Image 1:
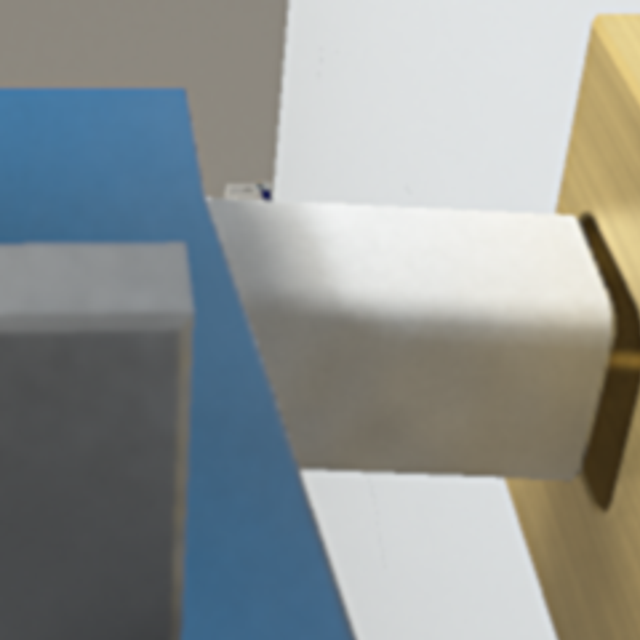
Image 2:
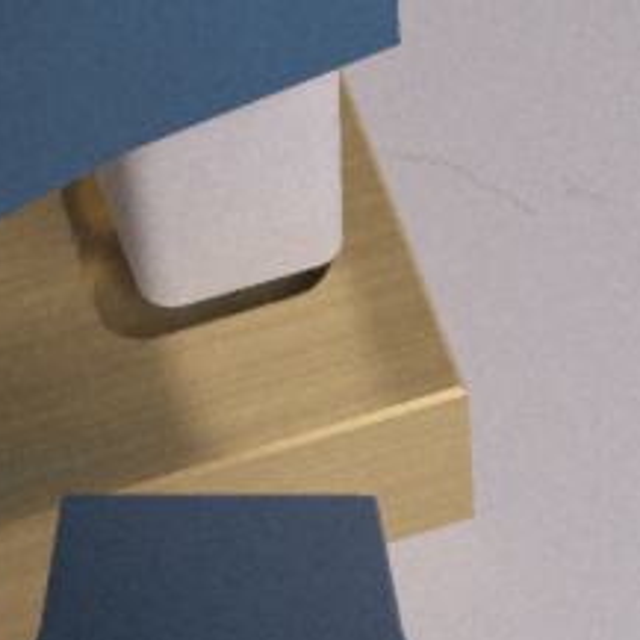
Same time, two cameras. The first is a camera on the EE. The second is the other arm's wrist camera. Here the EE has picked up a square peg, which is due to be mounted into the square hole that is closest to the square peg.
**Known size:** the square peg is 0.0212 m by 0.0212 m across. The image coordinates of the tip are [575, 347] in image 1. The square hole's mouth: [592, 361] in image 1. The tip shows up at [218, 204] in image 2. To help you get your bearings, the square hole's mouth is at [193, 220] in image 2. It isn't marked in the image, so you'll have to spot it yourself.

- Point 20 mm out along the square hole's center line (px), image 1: [394, 365]
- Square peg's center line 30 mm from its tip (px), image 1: [280, 333]
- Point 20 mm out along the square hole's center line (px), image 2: [162, 81]
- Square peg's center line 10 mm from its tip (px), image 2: [210, 138]
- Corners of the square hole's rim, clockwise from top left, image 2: [50, 162], [273, 97], [341, 279], [110, 348]
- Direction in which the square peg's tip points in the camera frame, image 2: [-0.02, 0.34, 0.94]
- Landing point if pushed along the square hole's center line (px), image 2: [219, 210]
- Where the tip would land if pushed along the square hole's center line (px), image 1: [585, 346]

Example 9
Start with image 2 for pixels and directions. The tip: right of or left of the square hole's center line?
Right

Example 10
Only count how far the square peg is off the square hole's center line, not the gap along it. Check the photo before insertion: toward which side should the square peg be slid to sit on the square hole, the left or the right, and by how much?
The left, 2.7 mm

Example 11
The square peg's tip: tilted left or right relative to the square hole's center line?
Left

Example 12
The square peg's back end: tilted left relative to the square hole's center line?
No

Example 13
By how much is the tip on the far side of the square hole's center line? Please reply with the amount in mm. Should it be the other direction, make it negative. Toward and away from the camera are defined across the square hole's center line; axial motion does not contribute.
0.5

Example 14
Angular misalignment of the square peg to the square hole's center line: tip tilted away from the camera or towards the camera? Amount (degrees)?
Away, 1.4°

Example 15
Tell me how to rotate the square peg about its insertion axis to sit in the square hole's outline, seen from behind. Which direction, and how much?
Clockwise, 2.1 degrees
